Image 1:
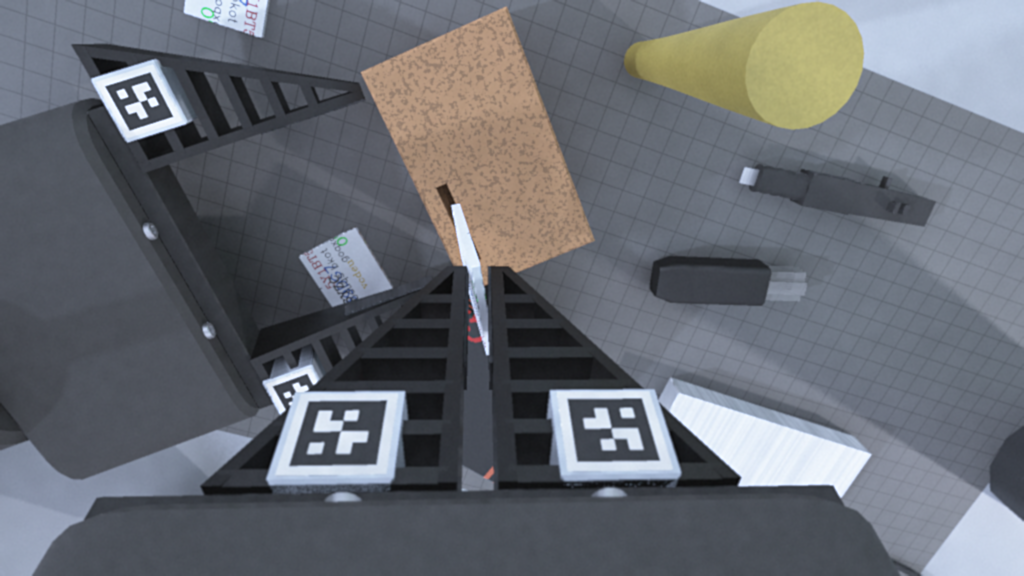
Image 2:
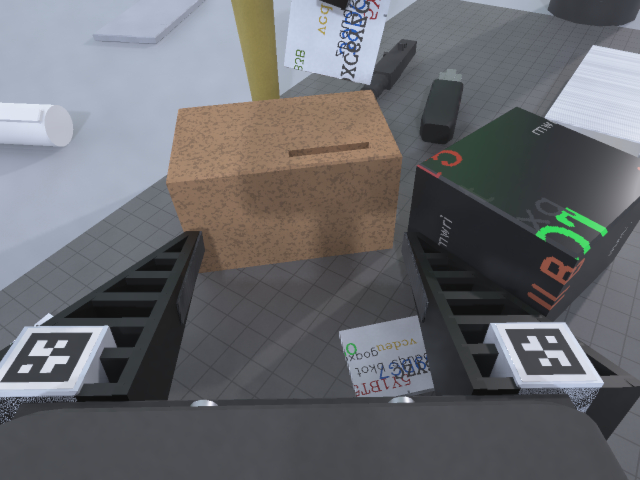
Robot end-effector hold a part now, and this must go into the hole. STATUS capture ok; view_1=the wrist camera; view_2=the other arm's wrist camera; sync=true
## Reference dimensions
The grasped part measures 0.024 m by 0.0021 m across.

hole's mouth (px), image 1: (459, 224)
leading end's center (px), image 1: (463, 245)
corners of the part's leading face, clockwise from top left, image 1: (451, 205), (459, 203), (474, 282), (466, 284)
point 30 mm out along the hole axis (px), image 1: (455, 256)
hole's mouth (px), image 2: (329, 149)
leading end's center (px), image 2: (327, 75)
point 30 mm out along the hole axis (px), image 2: (326, 51)
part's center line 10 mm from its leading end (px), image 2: (334, 36)
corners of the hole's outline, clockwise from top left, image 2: (288, 150), (368, 141), (371, 148), (289, 157)
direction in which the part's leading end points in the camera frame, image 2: [-0.18, 0.76, 0.63]
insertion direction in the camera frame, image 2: [0.03, 0.69, 0.72]
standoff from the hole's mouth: 22.7 mm
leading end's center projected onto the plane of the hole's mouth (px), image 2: (329, 146)
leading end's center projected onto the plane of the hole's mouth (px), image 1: (465, 222)

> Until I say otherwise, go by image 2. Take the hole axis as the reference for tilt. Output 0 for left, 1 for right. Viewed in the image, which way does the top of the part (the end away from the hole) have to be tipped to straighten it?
0

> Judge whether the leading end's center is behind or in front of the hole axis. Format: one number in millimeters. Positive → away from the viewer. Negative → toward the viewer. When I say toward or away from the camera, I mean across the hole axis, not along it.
1.9

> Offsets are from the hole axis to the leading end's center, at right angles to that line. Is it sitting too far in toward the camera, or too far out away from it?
Too far out away from it

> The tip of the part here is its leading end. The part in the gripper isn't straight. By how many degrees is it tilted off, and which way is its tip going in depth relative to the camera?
6.3°, tip toward the camera

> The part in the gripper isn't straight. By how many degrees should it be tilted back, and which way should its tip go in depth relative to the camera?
6.3°, tip away from the camera

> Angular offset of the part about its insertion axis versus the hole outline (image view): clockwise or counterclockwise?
clockwise

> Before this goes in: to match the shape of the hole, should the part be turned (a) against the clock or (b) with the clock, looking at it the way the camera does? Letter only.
a

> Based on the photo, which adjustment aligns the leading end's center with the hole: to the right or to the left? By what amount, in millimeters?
0.0 mm

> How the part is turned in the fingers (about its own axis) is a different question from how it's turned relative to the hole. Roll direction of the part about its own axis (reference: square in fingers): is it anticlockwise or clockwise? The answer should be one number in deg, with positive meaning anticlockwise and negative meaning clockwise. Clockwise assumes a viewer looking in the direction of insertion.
8.9
